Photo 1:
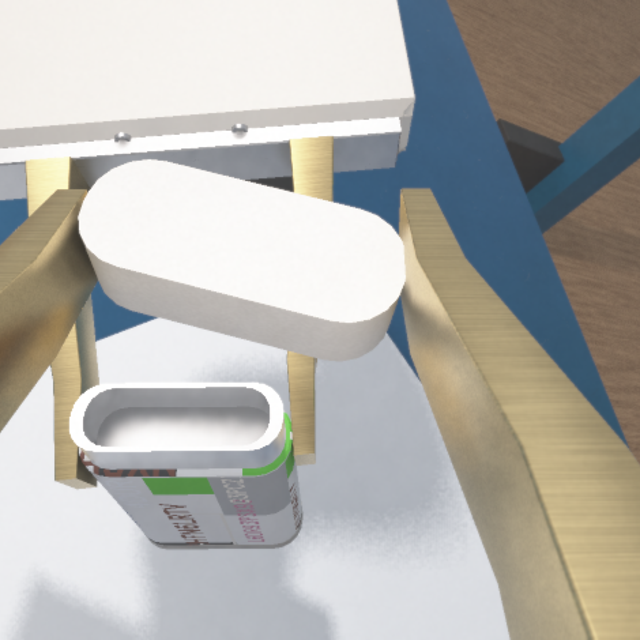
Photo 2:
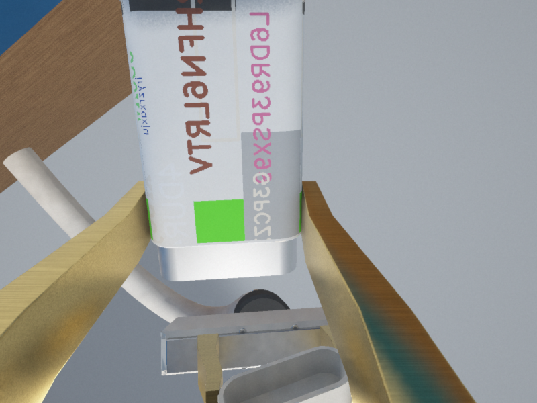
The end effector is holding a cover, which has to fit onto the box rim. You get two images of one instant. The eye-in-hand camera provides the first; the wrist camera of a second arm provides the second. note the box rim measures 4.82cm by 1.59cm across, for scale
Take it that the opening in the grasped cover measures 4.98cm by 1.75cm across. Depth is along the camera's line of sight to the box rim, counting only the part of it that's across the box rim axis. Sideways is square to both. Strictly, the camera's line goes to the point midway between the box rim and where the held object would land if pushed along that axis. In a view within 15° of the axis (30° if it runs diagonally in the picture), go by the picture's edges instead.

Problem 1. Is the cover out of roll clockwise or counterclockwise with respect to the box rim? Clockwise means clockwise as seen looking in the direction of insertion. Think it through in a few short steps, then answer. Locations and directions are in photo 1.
Across its leading end, its midline runs from [104, 247] to [389, 319]
Matched to the box rim, that would run from [93, 277] to [392, 288]
So it's rolled about 14° clockwise
Answer: Clockwise
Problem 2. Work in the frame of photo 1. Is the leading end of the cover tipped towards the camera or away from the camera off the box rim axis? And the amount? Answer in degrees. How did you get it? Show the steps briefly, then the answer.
Leading end at [245, 283]
10 mm back along its center line: [244, 254]
If it were straight, that would be at [240, 252]
The difference has a component of 4.0 px towards the camera
At about 4.91 px/mm, that's 4.0 / 4.91 = 0.8 mm
Its rear end leans asin(0.8 / 10) = 5° that way, so its leading end points away from the camera
Answer: 5° away
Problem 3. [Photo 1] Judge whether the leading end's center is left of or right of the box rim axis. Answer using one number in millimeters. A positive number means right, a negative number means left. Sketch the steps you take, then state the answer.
Leading end at [245, 283], box rim at [177, 416]
Gap along the axis ≈ 46.6 mm
Pushed straight on, it lands at [264, 387]
Its miss has a component of 92.3 px right
Scale that way ≈ 4.46 px/mm
Offset = 92.3 / 4.46 = 20.7 mm
Answer: +20.7
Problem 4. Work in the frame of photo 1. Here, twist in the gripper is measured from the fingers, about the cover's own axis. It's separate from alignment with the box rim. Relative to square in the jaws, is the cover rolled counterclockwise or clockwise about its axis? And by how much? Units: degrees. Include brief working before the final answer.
Across its leading end, its midline runs from [104, 247] to [389, 319]
Square in the fingers, that would run from [93, 277] to [392, 288]
So it's rolled about 14° clockwise
Answer: 14° clockwise
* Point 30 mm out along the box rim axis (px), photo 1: [150, 358]
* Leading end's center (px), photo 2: [286, 379]
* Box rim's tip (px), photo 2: [229, 266]
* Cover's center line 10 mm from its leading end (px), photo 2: [288, 398]
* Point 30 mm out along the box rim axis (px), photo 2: [233, 336]
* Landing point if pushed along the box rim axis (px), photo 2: [286, 272]
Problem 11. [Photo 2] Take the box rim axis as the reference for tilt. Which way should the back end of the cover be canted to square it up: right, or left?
It should be canted left.
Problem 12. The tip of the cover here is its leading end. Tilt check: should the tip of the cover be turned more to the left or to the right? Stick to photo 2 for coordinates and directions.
right
